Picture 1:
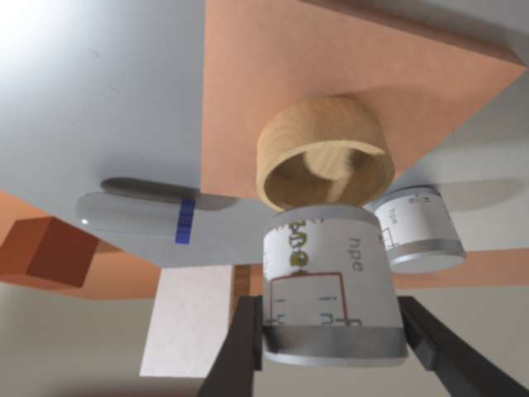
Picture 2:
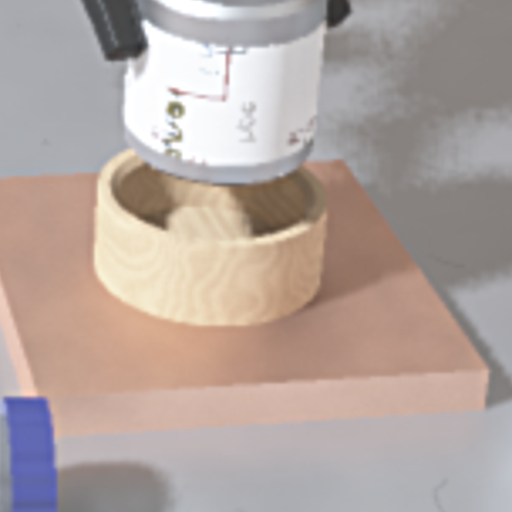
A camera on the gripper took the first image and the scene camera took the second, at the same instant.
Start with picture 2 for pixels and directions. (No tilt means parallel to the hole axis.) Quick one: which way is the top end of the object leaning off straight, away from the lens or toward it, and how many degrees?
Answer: Toward the lens, 3°

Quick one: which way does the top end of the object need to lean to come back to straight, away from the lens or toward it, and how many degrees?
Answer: Away from the lens, 3°

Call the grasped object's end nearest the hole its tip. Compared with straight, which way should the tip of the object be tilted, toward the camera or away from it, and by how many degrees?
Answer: Toward the camera, 3°

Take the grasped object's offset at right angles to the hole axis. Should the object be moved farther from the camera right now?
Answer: Yes

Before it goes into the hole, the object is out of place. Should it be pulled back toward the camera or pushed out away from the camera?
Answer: Pushed out

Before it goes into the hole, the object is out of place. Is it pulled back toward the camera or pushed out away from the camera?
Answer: Pulled back
